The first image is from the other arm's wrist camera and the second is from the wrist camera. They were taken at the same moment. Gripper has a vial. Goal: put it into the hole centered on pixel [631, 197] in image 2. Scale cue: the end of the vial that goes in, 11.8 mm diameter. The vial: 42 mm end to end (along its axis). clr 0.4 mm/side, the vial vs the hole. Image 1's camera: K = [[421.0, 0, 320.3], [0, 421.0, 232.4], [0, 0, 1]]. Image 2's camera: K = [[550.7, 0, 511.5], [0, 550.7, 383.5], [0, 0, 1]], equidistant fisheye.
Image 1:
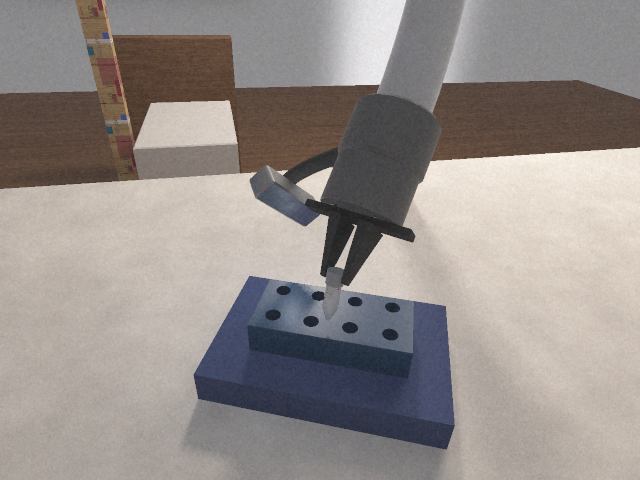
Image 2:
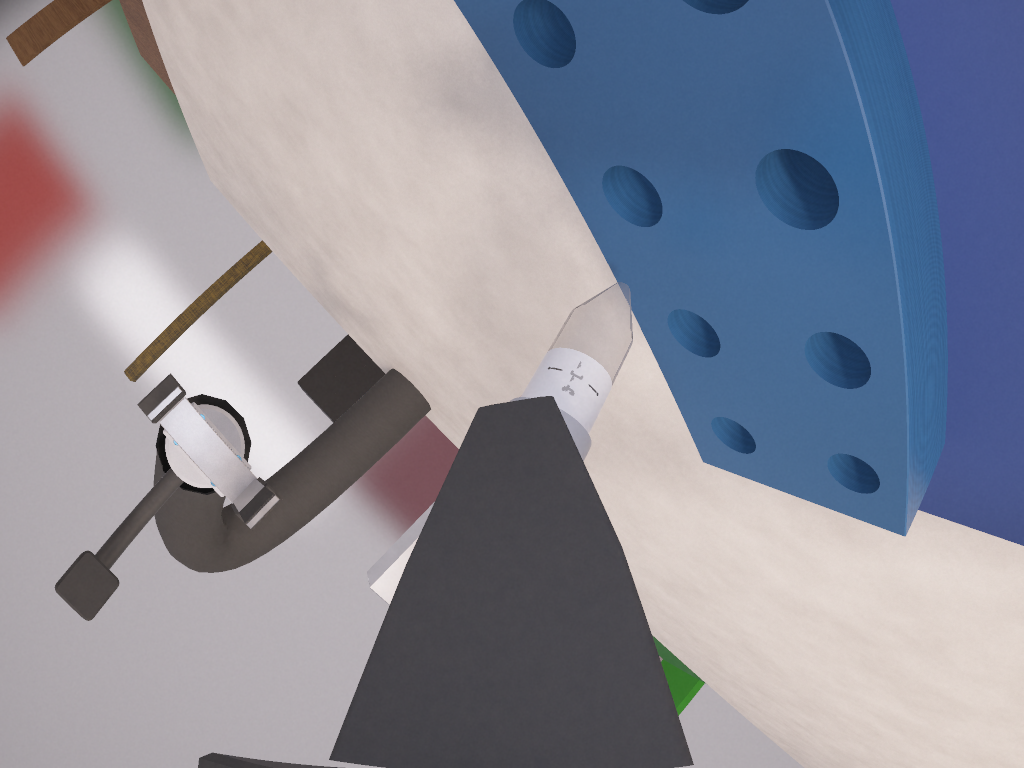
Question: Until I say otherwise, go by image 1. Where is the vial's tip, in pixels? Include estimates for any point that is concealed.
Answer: (327, 319)
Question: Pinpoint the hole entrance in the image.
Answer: (311, 321)
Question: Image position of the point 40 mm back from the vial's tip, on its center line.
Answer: (336, 272)
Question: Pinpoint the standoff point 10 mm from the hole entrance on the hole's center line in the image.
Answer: (311, 311)
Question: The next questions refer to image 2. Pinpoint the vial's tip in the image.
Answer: (622, 288)
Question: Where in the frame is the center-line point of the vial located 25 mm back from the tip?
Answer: (565, 396)
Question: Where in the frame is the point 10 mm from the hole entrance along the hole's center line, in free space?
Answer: (597, 228)
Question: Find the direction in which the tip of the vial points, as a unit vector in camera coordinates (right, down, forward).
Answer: [0.46, -0.76, 0.45]
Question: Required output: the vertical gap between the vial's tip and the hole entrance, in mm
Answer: 8.3 mm
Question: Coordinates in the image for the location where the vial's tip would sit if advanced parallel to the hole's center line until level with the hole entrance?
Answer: (648, 261)
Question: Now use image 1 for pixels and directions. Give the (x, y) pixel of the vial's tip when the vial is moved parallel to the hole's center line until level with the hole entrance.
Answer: (327, 327)
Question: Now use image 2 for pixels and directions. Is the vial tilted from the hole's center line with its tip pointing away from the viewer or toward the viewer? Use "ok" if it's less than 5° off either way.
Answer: away
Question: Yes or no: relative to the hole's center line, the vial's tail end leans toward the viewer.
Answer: yes
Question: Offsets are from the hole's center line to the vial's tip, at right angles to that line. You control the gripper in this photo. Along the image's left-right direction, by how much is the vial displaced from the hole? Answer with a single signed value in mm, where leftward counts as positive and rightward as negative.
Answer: -10.2 mm
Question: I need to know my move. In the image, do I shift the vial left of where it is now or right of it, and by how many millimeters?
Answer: Left of it, 10.2 mm
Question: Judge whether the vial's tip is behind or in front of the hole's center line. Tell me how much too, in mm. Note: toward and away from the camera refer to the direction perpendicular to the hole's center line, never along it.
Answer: behind, 10.1 mm
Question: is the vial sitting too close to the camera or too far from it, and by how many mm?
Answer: too far from the camera, 10.1 mm
